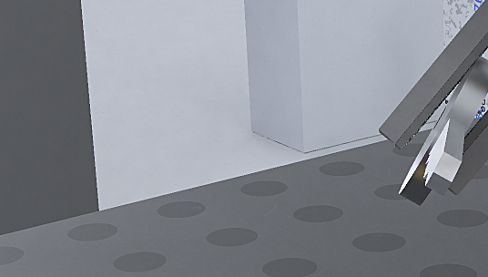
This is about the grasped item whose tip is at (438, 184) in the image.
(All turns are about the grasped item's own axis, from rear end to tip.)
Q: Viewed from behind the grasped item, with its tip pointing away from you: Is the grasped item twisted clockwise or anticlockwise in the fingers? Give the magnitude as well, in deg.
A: clockwise, 10°

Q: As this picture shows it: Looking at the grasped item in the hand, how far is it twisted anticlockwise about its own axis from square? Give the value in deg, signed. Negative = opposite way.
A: 10
